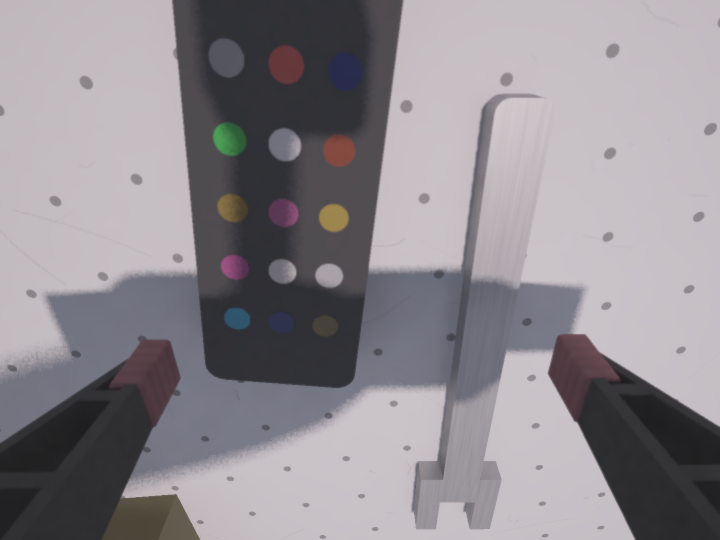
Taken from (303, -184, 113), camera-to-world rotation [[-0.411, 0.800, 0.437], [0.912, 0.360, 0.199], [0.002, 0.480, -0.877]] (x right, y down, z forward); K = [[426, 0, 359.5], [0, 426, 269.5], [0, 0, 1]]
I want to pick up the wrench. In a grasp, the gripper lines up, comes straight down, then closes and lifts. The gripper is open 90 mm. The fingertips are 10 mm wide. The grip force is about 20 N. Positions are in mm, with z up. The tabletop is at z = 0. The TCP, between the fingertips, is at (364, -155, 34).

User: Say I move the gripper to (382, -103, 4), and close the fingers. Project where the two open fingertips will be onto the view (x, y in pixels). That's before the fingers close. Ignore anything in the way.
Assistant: (348, 386) and (609, 383)

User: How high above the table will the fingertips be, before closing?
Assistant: 4 mm

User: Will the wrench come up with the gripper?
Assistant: Yes

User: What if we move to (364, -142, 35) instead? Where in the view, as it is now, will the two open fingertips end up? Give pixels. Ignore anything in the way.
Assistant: (228, 380) and (598, 375)

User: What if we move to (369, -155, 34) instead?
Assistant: (171, 375) and (537, 370)
